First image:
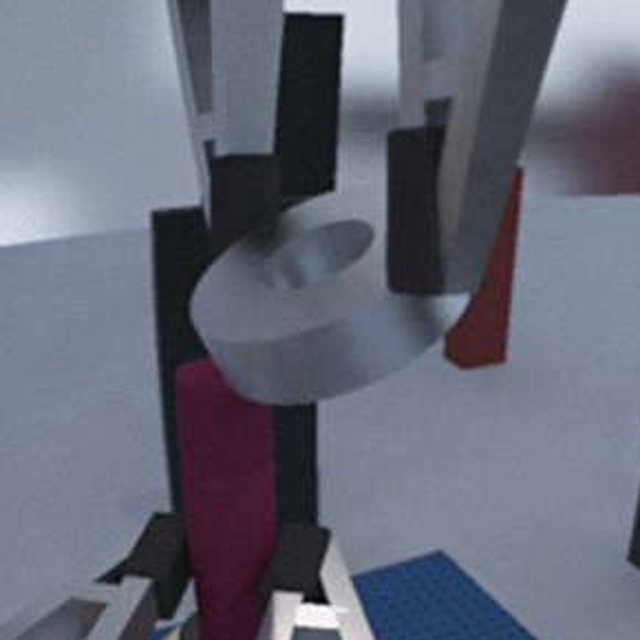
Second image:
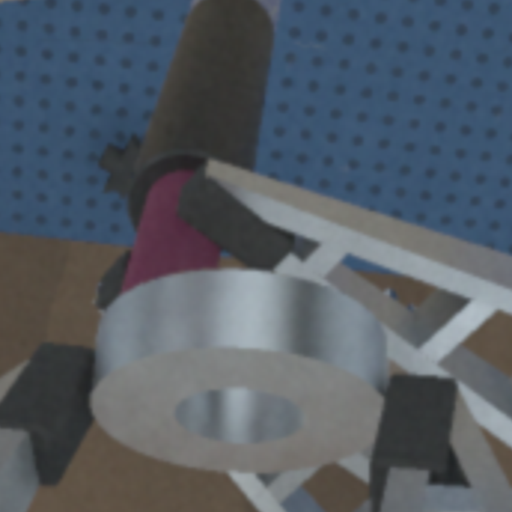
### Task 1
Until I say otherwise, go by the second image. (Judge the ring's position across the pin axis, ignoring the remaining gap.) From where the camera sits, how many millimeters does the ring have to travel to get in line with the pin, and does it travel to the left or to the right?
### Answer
9 mm, to the left
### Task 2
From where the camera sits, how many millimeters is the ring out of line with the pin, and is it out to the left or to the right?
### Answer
9 mm, to the right
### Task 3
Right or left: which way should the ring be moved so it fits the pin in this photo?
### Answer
left
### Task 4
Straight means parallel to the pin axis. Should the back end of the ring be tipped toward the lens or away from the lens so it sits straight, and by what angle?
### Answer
Toward the lens, 26°
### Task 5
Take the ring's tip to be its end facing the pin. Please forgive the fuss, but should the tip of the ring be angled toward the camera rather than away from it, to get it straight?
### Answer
No
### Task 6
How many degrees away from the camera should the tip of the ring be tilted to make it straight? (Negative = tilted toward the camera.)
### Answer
26°
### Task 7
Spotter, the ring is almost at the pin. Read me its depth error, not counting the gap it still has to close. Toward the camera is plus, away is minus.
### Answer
+12 mm
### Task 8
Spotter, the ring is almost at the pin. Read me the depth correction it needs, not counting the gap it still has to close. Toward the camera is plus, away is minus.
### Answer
-12 mm
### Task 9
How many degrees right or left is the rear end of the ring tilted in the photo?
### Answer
5° right.
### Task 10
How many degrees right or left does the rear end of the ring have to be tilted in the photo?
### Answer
5° left.
